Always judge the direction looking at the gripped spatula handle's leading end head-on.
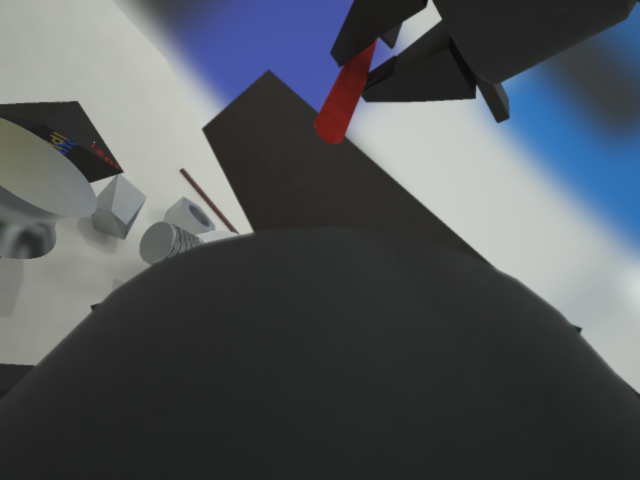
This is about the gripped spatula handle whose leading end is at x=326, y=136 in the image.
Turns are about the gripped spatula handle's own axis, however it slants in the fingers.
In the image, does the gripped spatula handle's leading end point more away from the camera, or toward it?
toward

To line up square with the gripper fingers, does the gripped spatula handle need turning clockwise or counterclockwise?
clockwise

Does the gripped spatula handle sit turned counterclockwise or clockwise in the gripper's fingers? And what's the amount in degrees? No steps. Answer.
13 degrees counterclockwise
